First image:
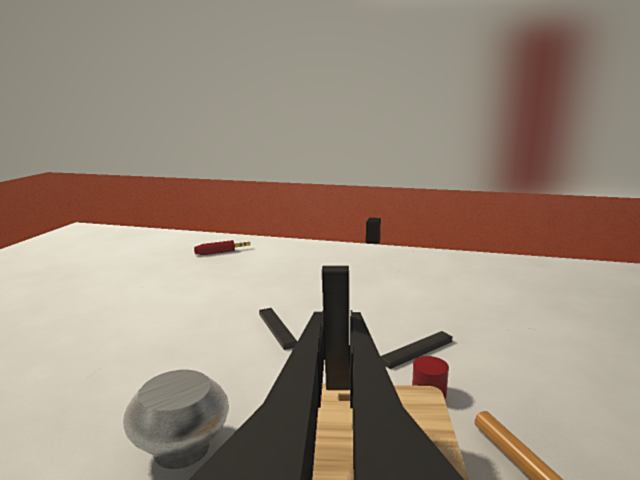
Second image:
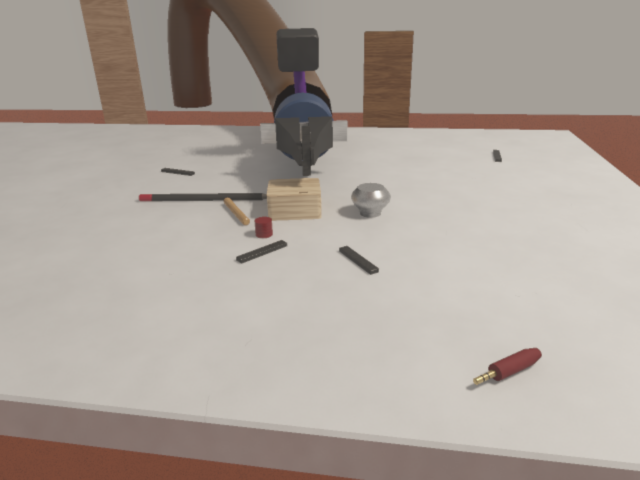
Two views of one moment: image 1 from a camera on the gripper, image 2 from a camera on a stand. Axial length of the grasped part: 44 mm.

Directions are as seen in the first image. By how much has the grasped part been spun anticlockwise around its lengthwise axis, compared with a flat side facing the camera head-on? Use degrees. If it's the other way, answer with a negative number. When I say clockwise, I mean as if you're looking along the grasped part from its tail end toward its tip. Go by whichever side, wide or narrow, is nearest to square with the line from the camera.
-2

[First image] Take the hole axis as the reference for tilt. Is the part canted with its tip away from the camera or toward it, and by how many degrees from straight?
Tip away from the camera, 10°

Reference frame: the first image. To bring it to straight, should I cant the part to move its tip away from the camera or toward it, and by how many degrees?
Tip toward the camera, 10°

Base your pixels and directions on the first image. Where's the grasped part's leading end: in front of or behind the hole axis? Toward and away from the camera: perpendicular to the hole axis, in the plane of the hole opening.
in front

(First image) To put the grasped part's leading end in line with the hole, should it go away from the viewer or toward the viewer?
away

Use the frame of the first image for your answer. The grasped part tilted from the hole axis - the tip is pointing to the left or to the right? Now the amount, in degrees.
right, 1°

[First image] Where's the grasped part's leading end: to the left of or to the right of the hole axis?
left

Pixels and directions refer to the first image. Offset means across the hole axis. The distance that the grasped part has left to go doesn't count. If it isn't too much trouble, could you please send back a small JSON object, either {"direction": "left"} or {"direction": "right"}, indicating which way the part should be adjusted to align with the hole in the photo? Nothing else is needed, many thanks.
{"direction": "right"}

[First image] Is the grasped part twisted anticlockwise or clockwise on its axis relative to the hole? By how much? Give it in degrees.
0°

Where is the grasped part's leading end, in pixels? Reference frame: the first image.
x=338, y=386

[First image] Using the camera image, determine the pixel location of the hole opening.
x=350, y=397

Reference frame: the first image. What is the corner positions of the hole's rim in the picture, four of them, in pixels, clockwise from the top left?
x=338, y=393, x=361, y=393, x=361, y=400, x=338, y=400

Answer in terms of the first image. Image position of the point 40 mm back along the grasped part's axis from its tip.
x=335, y=281

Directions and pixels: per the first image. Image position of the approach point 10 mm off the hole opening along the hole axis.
x=350, y=372

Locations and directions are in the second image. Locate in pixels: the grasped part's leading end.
x=306, y=175

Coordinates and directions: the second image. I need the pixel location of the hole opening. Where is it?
x=303, y=192

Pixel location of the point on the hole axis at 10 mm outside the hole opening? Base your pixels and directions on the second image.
x=302, y=181

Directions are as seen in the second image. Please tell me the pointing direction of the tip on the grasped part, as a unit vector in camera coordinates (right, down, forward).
[0.01, 0.96, 0.27]

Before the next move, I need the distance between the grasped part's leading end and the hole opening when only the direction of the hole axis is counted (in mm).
12.0 mm

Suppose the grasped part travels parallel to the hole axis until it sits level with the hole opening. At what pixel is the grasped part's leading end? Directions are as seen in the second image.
x=307, y=187

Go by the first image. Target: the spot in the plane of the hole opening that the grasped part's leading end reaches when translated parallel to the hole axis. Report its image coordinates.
x=337, y=418
